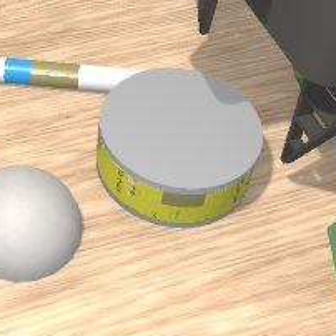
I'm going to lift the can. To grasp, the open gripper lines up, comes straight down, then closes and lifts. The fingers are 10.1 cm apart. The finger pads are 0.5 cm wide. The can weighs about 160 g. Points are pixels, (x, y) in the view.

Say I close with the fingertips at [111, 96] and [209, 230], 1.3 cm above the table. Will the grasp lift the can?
Yes
